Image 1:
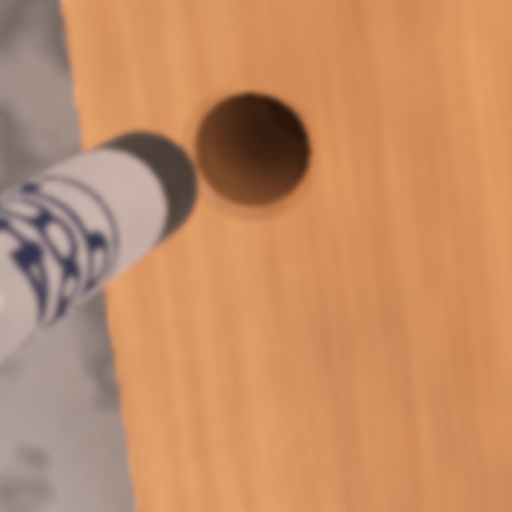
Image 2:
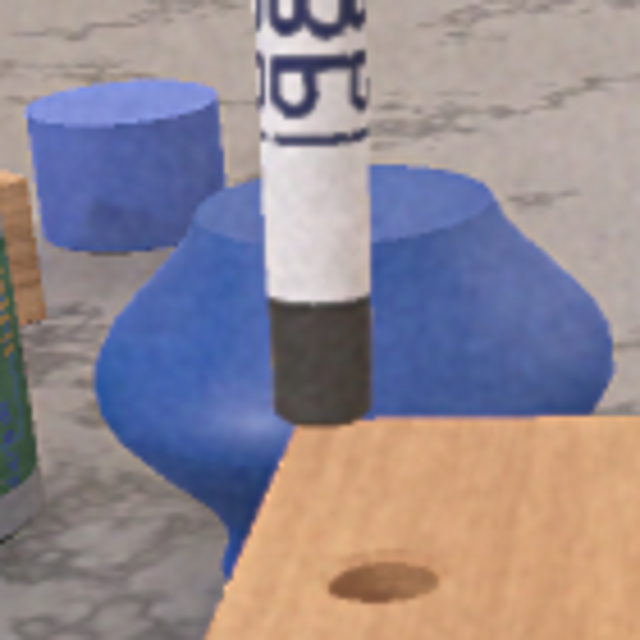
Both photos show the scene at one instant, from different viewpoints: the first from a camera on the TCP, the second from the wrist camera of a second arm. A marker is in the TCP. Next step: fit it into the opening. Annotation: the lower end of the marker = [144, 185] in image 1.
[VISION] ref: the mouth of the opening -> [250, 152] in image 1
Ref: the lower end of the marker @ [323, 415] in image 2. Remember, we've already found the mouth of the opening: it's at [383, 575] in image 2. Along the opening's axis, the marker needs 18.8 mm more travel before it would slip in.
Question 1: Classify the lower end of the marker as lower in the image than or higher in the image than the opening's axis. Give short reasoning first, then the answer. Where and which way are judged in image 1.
Leading end at [144, 185], opening at [250, 152]
Gap along the axis ≈ 18.8 mm
Pushed straight in, it lands at [194, 146]
Its miss has a component of 6.1 px toward the top of the picture
Scale that way ≈ 8.9 px/mm
Offset = 6.1 / 8.9 = 0.7 mm
So: Higher
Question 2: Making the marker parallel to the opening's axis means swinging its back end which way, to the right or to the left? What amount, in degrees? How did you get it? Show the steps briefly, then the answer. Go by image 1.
Leading end at [144, 185]
30 mm back along its center line: [50, 242]
If it were straight, that would be at [42, 265]
The difference has a component of 8.3 px to the right
At about 11.61 px/mm, that's 8.3 / 11.61 = 0.7 mm
Its back end leans asin(0.7 / 30) = 1° that way, so its leading end points to the left
So: 1 degree left
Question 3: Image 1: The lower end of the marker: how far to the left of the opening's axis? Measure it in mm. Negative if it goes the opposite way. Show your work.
Leading end at [144, 185], opening at [250, 152]
Gap along the axis ≈ 18.8 mm
Pushed straight in, it lands at [194, 146]
Its miss has a component of 55.3 px to the left
Scale that way ≈ 9.06 px/mm
Offset = 55.3 / 9.06 = 6.1 mm
So: +6.1
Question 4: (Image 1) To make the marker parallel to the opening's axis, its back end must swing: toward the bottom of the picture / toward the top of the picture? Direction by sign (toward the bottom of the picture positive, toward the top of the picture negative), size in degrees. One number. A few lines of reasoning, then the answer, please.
Leading end at [144, 185]
30 mm back along its center line: [50, 242]
If it were straight, that would be at [42, 265]
The difference has a component of 22.0 px toward the top of the picture
At about 11.33 px/mm, that's 22.0 / 11.33 = 1.9 mm
Its back end leans asin(1.9 / 30) = 4° that way, so its leading end points toward the bottom of the picture
So: +4
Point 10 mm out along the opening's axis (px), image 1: [227, 172]
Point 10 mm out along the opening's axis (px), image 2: [378, 493]
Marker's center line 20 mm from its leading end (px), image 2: [317, 231]
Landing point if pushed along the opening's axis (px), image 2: [334, 570]
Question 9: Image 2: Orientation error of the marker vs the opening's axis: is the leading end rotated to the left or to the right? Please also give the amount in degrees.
2 degrees left
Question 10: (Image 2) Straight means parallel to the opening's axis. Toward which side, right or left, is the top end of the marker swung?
right
